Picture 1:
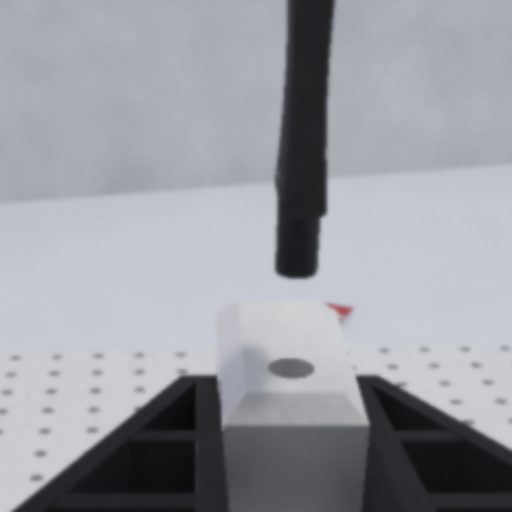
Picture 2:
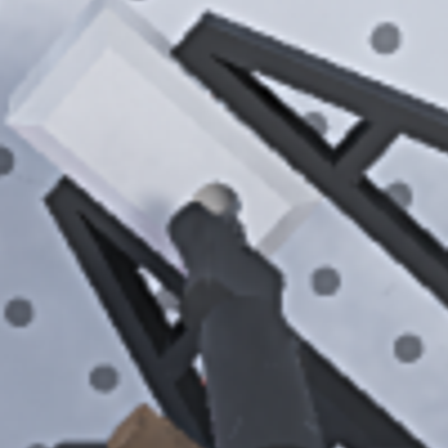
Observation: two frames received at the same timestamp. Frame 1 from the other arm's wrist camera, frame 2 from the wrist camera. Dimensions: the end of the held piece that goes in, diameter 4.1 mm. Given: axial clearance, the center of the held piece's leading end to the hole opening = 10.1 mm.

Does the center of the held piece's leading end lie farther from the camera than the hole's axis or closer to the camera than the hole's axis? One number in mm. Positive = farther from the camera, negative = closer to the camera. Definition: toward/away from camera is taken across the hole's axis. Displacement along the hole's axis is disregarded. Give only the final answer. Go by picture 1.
0
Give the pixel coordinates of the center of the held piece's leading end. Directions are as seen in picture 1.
[296, 271]
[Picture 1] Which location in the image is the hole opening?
[291, 368]
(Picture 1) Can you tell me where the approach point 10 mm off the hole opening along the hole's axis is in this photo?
[296, 272]
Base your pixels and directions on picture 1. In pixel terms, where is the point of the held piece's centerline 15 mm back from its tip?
[304, 110]
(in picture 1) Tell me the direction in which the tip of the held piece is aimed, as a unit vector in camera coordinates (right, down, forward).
[0.00, 0.87, 0.49]
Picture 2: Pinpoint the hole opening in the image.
[215, 207]
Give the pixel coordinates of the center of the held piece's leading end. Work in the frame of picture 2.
[221, 234]
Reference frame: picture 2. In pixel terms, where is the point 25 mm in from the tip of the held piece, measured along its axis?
[240, 316]
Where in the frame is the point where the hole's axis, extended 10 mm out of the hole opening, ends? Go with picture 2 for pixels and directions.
[221, 234]
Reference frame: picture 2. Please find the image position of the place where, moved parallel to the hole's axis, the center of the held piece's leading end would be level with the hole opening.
[215, 207]
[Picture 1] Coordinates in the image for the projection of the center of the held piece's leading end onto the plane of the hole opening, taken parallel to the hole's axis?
[291, 368]
